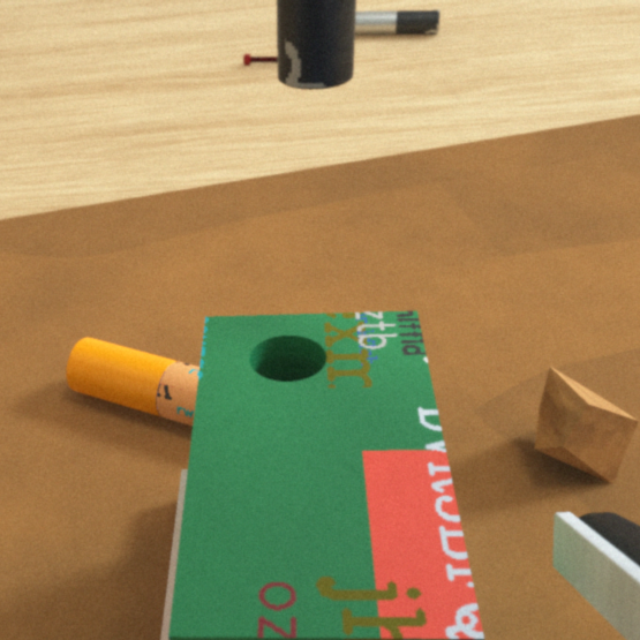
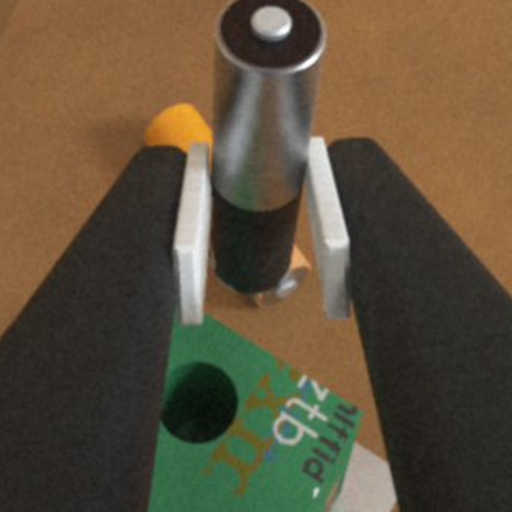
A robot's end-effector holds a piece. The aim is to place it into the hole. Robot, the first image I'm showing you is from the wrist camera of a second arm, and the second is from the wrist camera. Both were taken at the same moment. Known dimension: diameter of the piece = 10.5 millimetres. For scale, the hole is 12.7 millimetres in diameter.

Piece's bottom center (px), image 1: (315, 78)
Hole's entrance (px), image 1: (287, 357)
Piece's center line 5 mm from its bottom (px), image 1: (315, 41)
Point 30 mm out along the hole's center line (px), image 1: (284, 187)
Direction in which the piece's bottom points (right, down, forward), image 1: [0.06, 0.79, 0.61]
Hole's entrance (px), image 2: (197, 401)
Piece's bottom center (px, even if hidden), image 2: (249, 256)
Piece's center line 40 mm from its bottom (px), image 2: (268, 55)
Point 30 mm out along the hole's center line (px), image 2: (189, 326)
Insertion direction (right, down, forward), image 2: [0.02, 0.63, 0.78]
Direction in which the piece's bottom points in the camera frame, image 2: [-0.02, 0.66, 0.75]
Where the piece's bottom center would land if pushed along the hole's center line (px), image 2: (248, 376)
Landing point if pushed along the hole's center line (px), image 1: (314, 329)

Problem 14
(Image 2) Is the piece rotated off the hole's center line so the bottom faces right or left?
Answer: Left

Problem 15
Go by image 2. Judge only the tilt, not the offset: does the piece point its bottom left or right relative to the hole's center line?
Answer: Left

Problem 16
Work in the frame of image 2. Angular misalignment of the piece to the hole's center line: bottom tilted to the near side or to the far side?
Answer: Near side

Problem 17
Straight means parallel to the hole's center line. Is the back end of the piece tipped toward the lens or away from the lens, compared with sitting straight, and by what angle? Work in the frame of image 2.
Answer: Away from the lens, 2°

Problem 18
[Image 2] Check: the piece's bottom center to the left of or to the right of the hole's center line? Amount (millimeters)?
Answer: Right, 8 mm

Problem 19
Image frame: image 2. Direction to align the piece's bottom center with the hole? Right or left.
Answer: Left

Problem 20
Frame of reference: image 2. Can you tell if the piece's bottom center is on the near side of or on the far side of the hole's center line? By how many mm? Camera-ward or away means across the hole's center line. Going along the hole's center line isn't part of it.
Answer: Far side, 4 mm
